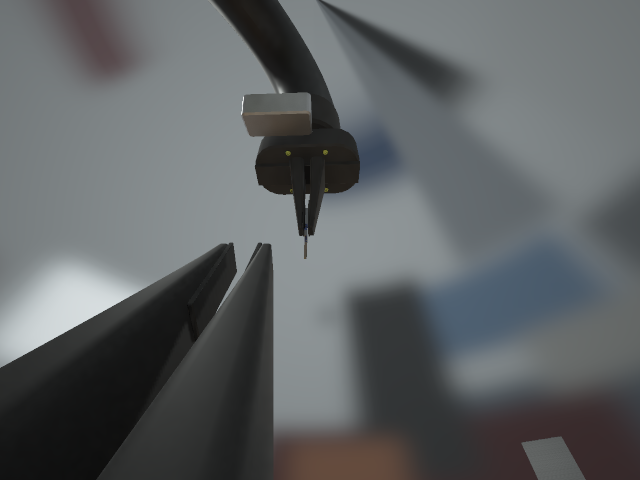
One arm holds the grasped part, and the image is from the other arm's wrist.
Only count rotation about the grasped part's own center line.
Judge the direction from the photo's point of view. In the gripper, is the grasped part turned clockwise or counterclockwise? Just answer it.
clockwise
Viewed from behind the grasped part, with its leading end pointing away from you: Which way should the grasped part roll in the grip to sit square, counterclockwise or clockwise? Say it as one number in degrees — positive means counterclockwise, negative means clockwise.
-5
